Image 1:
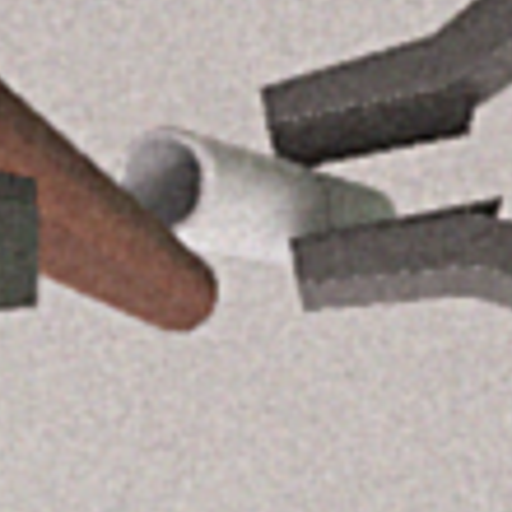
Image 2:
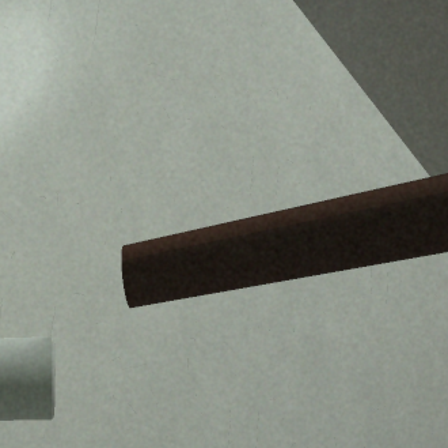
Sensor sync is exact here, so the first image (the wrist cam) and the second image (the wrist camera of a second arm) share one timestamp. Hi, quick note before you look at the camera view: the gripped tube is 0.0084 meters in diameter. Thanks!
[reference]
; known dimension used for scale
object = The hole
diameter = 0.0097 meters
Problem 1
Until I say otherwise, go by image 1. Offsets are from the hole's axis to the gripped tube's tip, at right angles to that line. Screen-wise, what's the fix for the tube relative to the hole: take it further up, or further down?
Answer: Take it further up on the screen.

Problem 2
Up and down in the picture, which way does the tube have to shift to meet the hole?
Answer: Up

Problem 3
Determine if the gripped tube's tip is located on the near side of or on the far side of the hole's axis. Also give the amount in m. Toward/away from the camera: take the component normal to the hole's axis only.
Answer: near side, 0.0091 m

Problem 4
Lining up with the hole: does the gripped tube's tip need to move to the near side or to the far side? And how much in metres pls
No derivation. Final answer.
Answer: far side, 0.0091 m

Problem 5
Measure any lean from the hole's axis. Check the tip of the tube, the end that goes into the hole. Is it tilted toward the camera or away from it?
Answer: Away from it

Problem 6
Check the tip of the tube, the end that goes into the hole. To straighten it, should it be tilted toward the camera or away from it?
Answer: Toward the camera

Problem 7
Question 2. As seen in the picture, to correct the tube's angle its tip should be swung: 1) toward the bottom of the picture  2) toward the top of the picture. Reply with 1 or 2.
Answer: 2

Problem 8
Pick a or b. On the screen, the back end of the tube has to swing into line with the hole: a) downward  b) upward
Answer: a
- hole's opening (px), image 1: (162, 183)
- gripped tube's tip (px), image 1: (177, 291)
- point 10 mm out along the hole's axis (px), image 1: (117, 172)
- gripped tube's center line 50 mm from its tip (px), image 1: (96, 239)
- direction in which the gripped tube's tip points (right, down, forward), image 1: [0.11, -0.01, 0.99]
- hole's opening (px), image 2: (53, 378)
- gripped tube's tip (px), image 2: (127, 277)
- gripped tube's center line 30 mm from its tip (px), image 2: (390, 224)
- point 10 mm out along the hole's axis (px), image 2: (122, 377)
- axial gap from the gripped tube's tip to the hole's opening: 0.0099 m
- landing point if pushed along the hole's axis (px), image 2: (54, 279)
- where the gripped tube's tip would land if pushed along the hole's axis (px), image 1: (220, 297)
